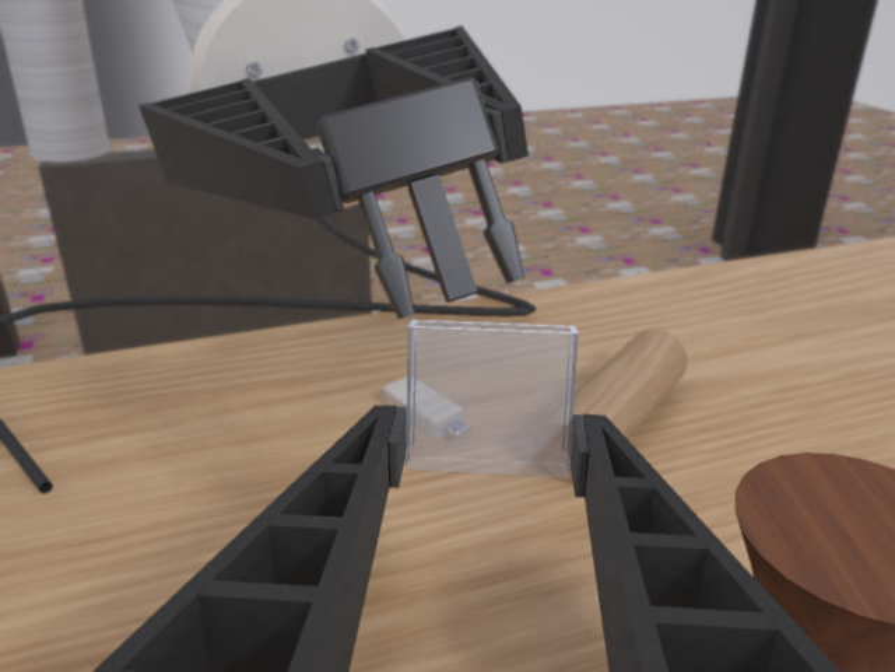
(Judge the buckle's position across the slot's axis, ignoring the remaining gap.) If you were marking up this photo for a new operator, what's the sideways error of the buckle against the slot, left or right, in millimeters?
Left, 7 mm

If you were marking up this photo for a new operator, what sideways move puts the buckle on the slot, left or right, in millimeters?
Right, 7 mm

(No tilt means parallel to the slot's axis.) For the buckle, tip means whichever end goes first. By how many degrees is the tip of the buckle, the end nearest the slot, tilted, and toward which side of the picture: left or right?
20.4° to the right

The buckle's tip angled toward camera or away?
toward

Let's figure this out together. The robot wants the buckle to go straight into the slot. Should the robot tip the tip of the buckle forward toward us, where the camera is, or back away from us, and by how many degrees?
Back away from us, 9.5 degrees.

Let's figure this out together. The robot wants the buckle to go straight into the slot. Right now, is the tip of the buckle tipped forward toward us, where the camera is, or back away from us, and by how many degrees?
Forward toward us, 9.5 degrees.

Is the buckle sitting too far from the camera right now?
Yes

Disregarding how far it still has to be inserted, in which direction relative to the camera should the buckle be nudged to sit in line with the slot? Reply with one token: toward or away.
toward
